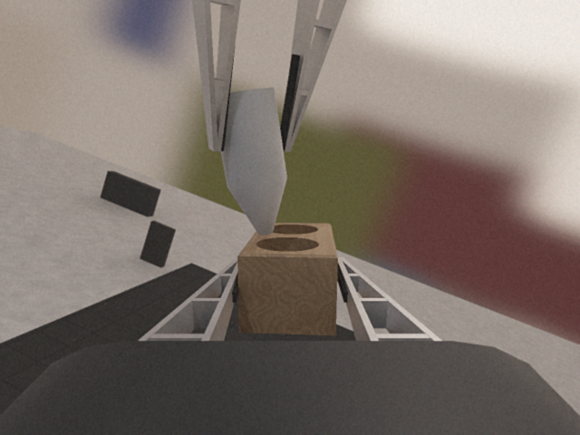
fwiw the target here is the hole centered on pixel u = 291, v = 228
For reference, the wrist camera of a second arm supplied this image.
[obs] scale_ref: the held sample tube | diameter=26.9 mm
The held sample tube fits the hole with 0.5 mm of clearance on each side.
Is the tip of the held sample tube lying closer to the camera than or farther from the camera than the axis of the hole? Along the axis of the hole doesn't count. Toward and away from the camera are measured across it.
closer
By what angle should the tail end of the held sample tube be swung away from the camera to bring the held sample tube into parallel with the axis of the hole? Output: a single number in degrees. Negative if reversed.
5
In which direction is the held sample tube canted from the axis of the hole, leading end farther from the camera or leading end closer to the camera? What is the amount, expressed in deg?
5° farther
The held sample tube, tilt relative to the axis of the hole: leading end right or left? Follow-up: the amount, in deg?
8° right
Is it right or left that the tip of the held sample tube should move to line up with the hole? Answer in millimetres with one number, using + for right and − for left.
13.0
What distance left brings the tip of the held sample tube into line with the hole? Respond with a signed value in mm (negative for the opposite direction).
-13.0
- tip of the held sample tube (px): (265, 233)
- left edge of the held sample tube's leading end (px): (258, 234)
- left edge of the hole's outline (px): (265, 228)
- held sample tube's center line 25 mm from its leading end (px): (257, 180)
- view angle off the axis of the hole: 79°
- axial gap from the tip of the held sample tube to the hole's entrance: 3.1 mm
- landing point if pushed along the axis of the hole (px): (265, 239)
